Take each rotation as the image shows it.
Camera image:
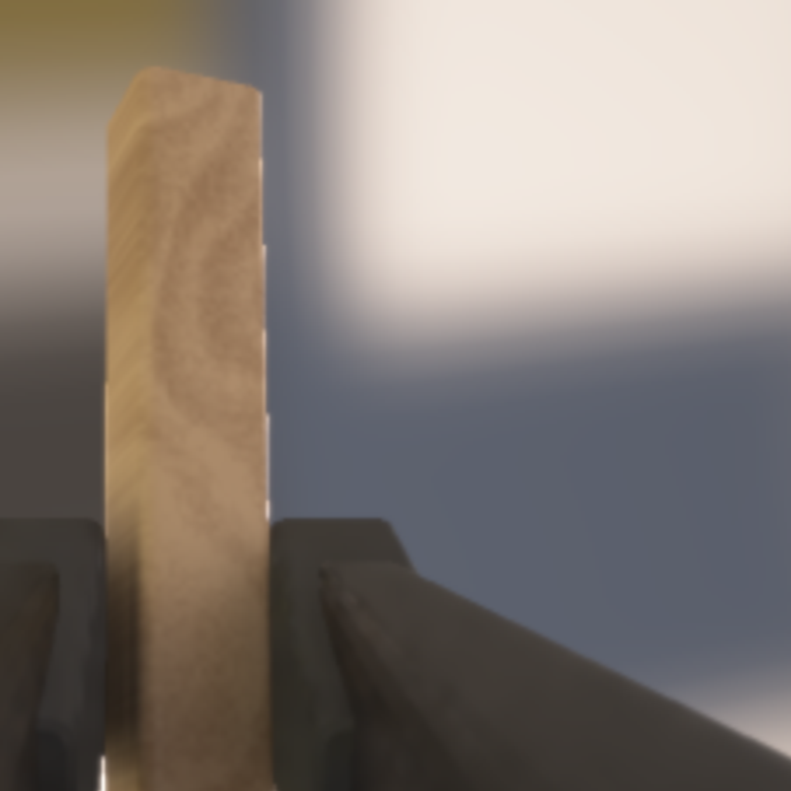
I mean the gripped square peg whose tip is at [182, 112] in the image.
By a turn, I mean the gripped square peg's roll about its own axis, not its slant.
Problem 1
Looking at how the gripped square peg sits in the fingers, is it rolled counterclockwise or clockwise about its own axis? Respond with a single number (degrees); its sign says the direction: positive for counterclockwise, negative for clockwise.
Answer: -20
